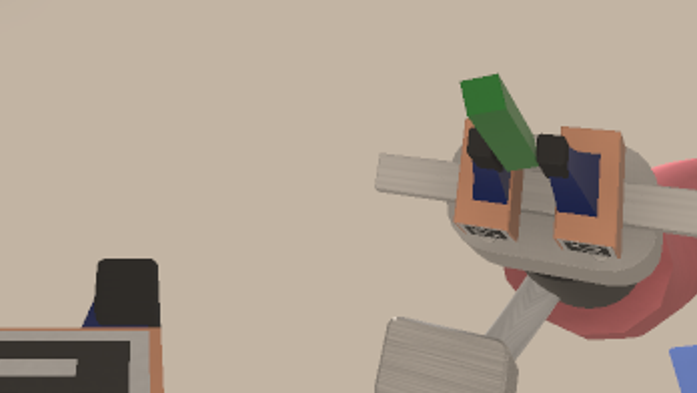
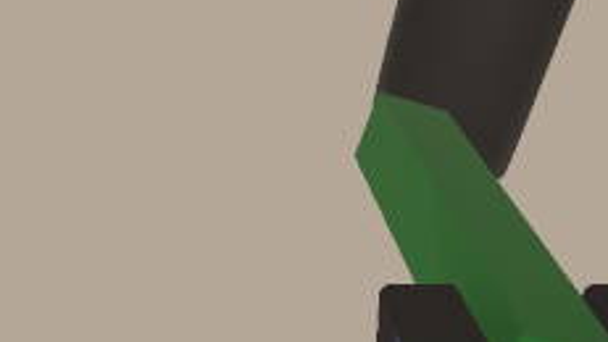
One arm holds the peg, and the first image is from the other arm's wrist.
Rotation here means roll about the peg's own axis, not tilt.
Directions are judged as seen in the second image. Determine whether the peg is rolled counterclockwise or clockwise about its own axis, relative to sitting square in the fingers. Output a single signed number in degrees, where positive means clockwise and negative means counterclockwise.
17

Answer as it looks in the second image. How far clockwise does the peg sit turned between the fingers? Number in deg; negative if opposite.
17
